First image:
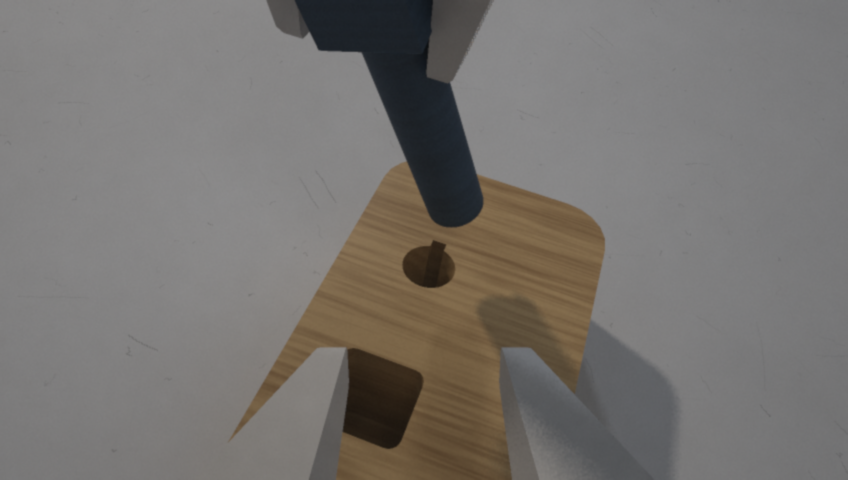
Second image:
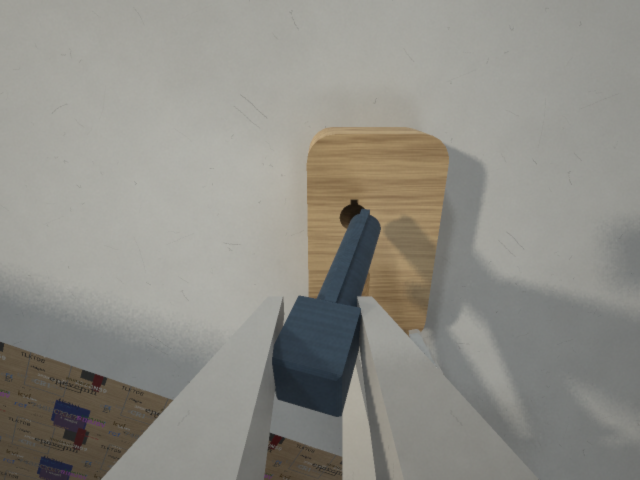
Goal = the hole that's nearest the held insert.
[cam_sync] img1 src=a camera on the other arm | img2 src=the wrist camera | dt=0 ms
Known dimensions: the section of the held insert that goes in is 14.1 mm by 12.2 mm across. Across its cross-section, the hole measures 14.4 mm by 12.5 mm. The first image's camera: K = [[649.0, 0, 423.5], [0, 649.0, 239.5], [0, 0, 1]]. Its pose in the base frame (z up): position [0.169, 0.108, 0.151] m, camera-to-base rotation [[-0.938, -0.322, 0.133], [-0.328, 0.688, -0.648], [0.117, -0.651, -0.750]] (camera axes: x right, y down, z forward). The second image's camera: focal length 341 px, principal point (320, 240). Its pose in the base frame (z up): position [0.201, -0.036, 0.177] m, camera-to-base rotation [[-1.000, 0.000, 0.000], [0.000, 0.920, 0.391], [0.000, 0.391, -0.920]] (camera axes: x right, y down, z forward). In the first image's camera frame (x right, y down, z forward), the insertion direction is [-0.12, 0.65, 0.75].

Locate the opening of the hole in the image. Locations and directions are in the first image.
(428, 266)
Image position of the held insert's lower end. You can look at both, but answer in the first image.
(455, 204)
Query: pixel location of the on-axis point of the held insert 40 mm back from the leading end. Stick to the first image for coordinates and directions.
(404, 59)
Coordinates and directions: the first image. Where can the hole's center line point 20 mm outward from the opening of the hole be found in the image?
(440, 207)
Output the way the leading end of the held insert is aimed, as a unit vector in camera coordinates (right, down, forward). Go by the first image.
[0.25, 0.55, 0.80]
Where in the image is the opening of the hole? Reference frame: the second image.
(353, 217)
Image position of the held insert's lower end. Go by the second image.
(365, 227)
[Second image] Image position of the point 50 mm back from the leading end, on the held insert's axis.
(328, 325)
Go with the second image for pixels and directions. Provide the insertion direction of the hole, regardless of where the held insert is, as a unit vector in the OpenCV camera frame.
[0.00, -0.39, 0.92]
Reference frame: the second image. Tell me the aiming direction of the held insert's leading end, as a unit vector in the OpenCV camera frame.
[0.30, -0.57, 0.77]
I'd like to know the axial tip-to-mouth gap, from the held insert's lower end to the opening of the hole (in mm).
19 mm
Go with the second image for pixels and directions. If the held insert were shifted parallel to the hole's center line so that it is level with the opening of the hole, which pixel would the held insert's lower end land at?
(359, 211)
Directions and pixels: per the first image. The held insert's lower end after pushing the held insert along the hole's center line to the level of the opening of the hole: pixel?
(442, 261)
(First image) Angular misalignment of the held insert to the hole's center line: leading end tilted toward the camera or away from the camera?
away
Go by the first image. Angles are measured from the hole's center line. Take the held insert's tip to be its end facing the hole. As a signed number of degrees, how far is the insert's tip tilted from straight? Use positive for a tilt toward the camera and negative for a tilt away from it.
-11°
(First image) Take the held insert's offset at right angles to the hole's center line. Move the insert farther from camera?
No
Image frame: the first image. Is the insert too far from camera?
Yes
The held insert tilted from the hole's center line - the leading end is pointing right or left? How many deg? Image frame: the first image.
right, 19°
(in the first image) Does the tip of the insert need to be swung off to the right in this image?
No.
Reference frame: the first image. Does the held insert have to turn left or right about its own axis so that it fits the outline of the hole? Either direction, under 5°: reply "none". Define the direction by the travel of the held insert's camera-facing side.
none
